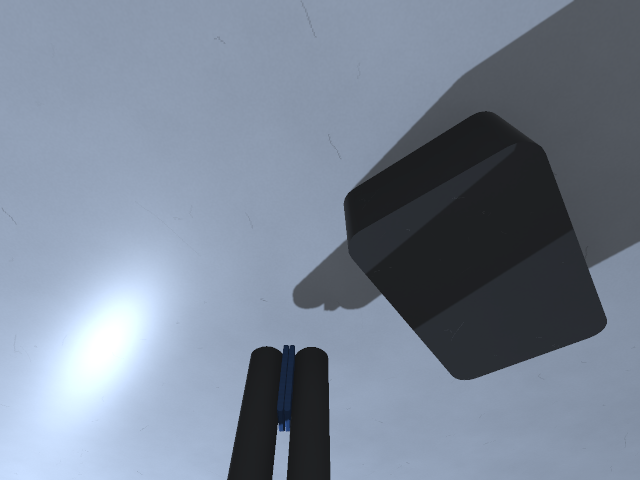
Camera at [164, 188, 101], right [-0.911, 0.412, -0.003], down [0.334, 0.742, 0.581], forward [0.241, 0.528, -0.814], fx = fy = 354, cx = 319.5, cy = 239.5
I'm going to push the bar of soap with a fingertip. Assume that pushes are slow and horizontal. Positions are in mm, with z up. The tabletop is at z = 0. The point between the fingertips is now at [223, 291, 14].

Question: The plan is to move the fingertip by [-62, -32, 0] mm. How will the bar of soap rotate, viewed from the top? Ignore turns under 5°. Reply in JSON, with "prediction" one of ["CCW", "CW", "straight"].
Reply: {"prediction": "CW"}
